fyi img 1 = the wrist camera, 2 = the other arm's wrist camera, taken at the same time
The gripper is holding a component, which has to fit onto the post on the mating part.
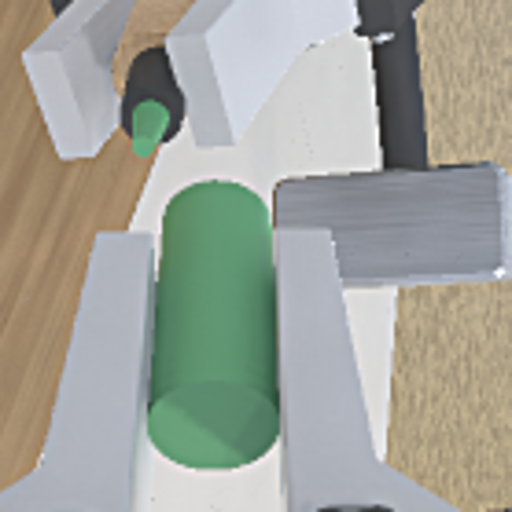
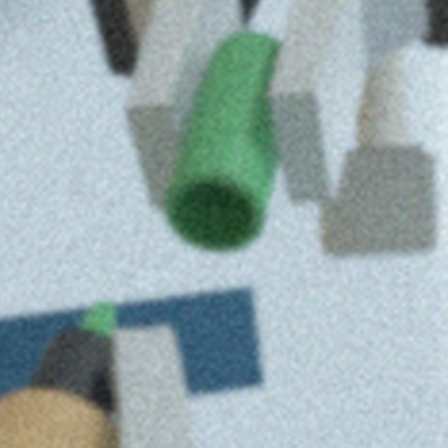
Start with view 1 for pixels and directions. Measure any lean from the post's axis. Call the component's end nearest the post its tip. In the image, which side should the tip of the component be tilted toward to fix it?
Right
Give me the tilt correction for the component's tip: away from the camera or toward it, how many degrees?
Away from the camera, 6°
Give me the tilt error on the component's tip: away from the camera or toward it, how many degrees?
Toward the camera, 6°
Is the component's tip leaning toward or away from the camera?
It's leaning toward the camera.
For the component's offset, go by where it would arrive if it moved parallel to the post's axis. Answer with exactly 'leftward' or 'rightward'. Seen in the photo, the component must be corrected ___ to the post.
leftward
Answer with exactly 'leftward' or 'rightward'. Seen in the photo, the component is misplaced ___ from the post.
rightward
